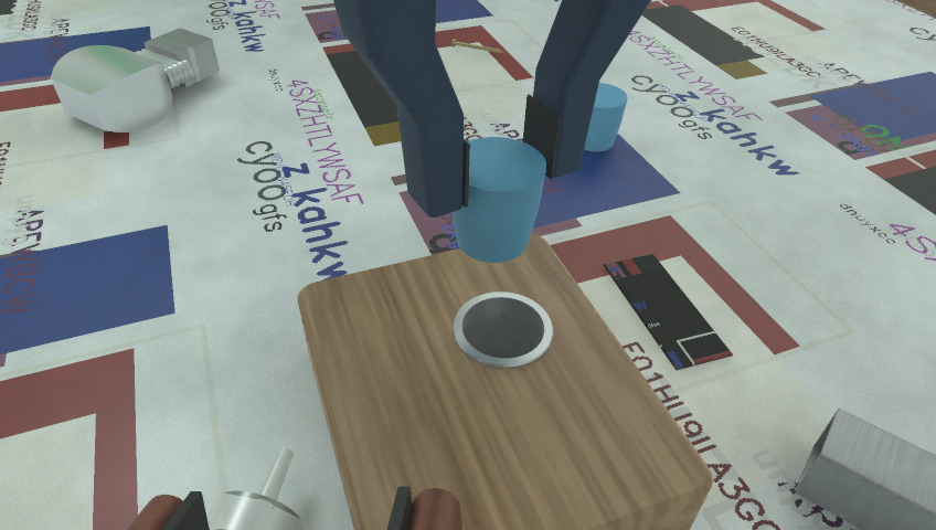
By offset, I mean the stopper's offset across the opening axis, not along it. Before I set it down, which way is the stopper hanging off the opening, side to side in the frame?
Left
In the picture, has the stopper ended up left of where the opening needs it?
Yes
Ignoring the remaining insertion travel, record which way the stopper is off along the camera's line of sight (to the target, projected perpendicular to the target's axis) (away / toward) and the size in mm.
Away, 7.8 mm
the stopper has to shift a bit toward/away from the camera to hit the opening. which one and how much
toward, 7.8 mm
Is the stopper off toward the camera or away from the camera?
away from the camera
